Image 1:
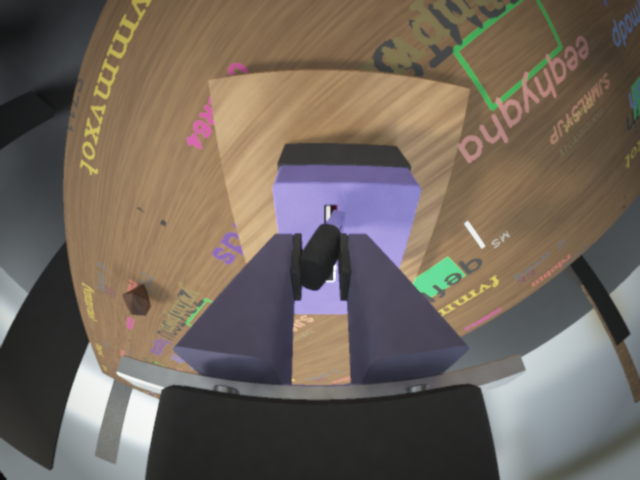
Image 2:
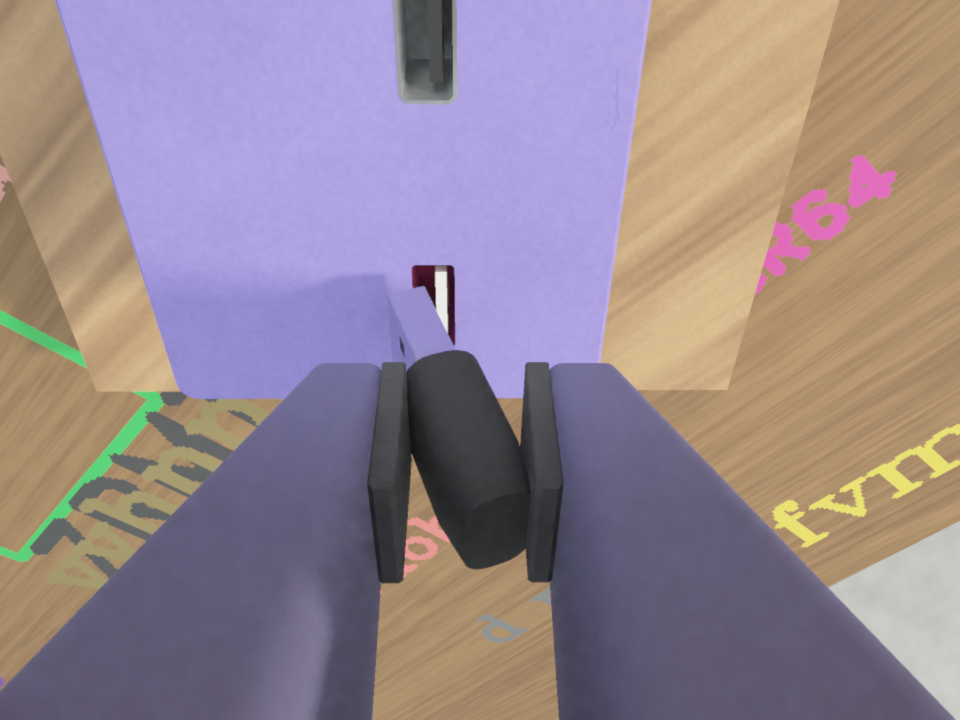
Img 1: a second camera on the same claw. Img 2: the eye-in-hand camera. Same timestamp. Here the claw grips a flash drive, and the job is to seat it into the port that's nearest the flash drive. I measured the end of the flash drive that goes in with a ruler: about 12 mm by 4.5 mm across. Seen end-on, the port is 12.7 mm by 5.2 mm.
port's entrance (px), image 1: [330, 217]
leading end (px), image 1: [338, 224]
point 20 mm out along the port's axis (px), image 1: [332, 253]
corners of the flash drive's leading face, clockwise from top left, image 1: [333, 209], [345, 211], [343, 238], [332, 235]
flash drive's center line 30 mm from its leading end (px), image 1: [310, 275]
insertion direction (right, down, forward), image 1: [-0.01, -0.64, 0.77]
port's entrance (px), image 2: [434, 307]
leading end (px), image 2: [407, 326]
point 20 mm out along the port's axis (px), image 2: [429, 421]
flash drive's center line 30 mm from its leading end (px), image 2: [497, 530]
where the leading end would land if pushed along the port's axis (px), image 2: [409, 307]
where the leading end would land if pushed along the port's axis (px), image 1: [338, 218]

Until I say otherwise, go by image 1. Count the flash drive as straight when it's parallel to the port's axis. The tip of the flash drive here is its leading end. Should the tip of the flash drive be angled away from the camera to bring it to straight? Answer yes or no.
no

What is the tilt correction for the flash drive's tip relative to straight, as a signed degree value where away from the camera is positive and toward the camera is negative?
-7.6°

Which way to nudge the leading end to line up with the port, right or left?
left

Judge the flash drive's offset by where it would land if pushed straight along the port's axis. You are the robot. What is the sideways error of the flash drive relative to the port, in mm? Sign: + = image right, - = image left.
+3.1 mm

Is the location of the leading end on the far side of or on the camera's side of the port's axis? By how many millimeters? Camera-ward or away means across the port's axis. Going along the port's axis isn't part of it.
far side, 0.4 mm

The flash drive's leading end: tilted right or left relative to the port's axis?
right

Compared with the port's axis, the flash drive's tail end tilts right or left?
left
